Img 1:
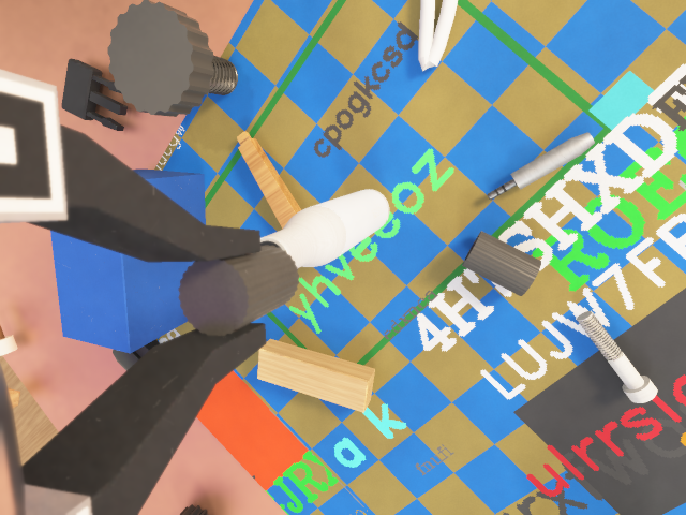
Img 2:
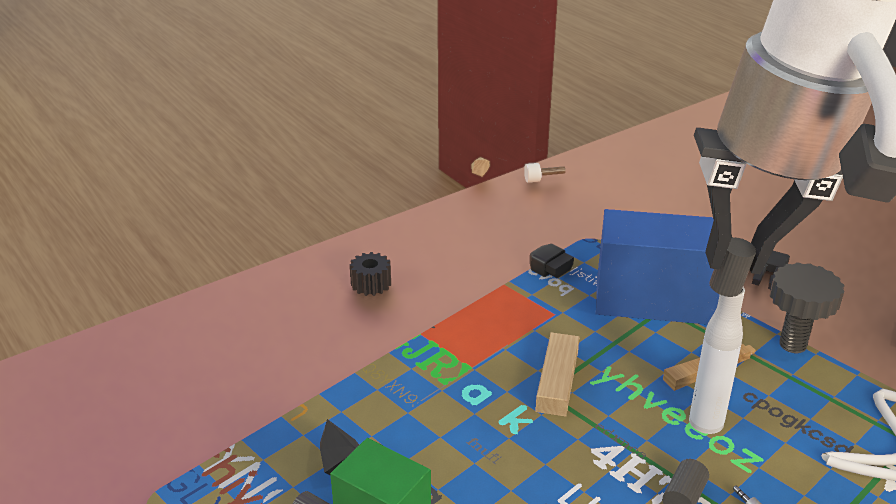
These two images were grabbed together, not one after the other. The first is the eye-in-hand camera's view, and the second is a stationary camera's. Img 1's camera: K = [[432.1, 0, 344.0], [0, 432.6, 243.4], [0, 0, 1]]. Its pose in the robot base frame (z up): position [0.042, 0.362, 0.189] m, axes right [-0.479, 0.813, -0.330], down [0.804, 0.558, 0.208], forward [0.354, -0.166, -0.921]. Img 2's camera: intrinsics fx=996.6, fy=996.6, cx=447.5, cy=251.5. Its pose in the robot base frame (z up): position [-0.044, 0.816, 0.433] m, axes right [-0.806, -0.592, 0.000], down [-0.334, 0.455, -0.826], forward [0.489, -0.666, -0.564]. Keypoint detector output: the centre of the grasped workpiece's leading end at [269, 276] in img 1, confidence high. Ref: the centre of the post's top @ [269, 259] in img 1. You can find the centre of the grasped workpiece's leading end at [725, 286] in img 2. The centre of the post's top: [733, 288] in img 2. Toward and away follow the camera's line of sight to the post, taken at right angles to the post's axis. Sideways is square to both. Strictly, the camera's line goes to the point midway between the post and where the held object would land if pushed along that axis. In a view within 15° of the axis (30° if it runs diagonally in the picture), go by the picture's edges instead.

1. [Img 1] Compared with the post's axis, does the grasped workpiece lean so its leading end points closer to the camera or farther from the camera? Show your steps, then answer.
If it were straight, the grasped workpiece would be seen about 34° from end-on
It's seen about 28° from end-on
Its rear end leans 34 - 28 = 6° closer to the camera, so its leading end points farther from the camera
Final answer: farther
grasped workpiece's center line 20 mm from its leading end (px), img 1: [235, 289]
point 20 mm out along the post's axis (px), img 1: [232, 277]
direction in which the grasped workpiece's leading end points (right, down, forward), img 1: [0.29, -0.10, 0.95]
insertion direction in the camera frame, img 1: [0.33, -0.21, 0.92]
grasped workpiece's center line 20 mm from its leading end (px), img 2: [734, 260]
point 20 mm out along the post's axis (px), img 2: [738, 261]
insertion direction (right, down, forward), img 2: [0.00, 0.83, 0.56]
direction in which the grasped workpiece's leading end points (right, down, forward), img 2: [-0.11, 0.79, 0.60]
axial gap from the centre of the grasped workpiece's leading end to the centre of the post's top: 1.3 mm
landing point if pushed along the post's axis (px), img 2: [724, 288]
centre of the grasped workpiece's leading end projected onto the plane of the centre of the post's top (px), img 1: [271, 275]

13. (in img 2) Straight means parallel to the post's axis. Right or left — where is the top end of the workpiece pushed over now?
It is pushed over to the right.
